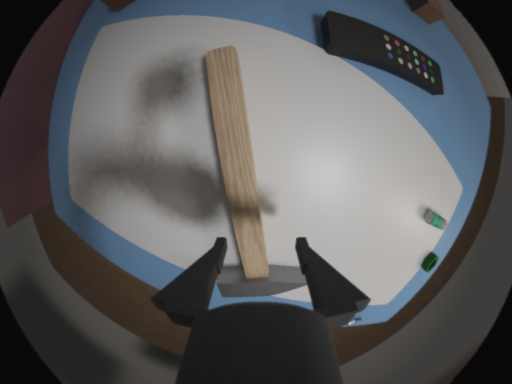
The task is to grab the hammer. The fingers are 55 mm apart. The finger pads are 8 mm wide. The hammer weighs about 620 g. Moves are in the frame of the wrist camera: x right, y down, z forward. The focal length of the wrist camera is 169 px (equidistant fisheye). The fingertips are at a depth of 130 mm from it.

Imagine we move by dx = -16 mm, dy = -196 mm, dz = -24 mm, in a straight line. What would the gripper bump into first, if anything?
The hammer

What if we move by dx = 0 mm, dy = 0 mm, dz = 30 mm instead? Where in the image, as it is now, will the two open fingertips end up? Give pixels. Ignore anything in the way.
[232, 233] and [288, 233]

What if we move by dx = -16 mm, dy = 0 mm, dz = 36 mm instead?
[217, 231] and [271, 232]

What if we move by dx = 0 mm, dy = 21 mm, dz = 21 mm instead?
[231, 256] and [289, 256]

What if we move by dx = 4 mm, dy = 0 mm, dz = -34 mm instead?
[225, 258] and [314, 257]

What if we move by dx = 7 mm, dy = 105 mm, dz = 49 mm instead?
[243, 306] and [286, 306]
